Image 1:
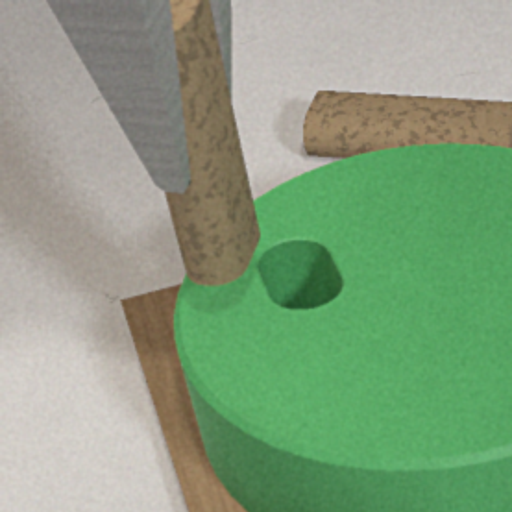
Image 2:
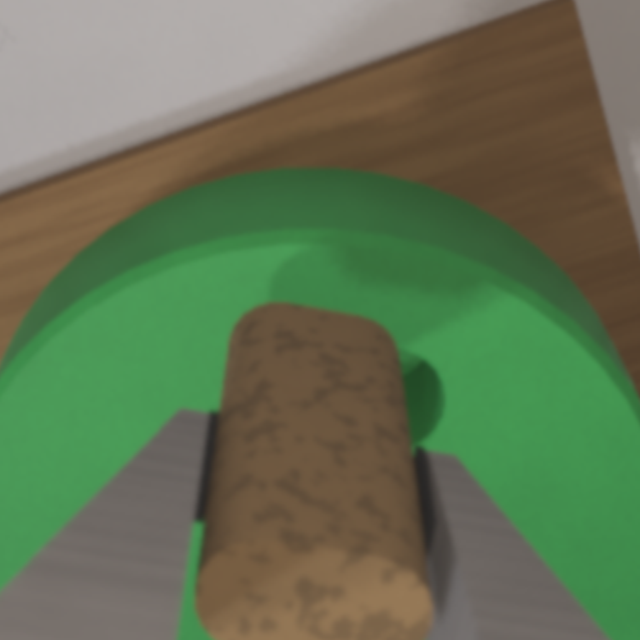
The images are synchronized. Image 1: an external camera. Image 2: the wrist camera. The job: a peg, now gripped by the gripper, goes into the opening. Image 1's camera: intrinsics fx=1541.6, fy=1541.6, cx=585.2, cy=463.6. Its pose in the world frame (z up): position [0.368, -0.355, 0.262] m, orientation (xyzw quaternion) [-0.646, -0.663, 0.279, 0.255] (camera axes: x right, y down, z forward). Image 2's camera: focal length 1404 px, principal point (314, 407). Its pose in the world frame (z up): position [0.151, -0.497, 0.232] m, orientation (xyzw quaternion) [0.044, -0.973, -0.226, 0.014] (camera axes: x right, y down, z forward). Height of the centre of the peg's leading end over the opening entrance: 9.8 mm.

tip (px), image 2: (313, 354)
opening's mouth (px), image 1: (299, 272)
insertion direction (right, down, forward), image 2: [-0.01, -0.44, 0.90]
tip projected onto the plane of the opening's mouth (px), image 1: (233, 293)
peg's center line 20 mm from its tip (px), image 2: (313, 436)
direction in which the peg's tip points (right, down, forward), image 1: [0.02, 0.69, 0.72]
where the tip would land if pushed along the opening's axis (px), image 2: (313, 321)
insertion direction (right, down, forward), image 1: [0.02, 0.70, 0.71]
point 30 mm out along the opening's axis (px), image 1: (273, 138)
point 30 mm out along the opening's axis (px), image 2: (367, 542)

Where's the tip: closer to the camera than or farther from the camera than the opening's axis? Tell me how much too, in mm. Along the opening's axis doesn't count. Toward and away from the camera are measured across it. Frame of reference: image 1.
3 mm closer

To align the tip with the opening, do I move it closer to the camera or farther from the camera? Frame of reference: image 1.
farther
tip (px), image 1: (223, 252)

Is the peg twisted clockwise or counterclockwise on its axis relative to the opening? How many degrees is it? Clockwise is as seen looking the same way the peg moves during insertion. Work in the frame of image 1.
30° clockwise

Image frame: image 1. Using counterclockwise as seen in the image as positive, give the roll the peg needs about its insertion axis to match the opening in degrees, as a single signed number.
30
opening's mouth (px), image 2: (357, 412)

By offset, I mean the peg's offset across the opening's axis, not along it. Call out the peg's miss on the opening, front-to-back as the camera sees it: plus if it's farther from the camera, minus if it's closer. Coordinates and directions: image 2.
-12 mm

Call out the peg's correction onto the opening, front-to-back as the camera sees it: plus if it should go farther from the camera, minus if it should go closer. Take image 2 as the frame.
+12 mm
